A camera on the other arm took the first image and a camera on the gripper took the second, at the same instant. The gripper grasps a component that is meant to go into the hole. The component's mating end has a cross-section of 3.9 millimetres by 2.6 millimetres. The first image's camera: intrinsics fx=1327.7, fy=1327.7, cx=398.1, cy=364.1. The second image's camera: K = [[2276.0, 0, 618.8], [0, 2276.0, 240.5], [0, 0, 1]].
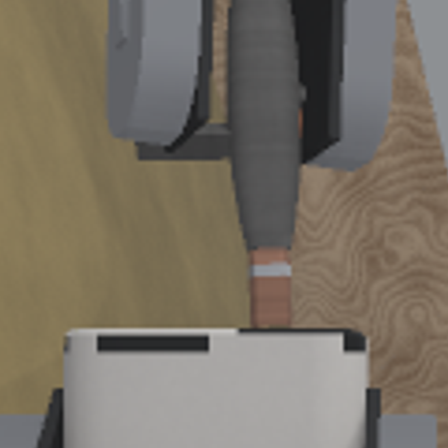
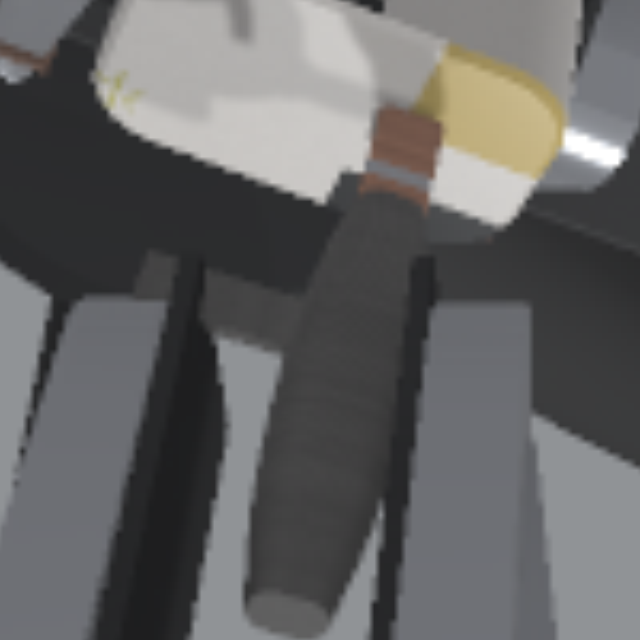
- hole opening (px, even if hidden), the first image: [270, 332]
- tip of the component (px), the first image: [271, 326]
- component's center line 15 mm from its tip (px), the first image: [265, 165]
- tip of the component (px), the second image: [408, 127]
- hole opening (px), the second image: [402, 135]
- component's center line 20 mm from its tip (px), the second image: [343, 389]
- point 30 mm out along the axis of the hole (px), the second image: [321, 555]
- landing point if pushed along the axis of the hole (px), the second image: [410, 119]
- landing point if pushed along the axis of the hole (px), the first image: [271, 333]
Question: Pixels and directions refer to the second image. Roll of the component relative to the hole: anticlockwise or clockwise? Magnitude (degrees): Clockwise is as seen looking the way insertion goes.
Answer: Hard to tell from this view: probably between 0° and 32° anticlockwise. I'd look again from closer, or from another side.
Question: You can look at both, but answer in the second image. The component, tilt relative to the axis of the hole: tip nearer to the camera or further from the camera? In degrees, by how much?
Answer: 0°
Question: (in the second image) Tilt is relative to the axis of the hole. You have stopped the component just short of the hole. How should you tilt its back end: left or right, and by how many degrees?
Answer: Right, 2°
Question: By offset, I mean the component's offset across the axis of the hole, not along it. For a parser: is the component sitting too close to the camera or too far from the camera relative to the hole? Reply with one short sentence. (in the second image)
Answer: It is too close to the camera.
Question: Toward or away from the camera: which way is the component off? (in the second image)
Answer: Toward the camera
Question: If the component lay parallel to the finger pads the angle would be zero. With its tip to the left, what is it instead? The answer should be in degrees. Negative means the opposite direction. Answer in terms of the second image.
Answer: -5
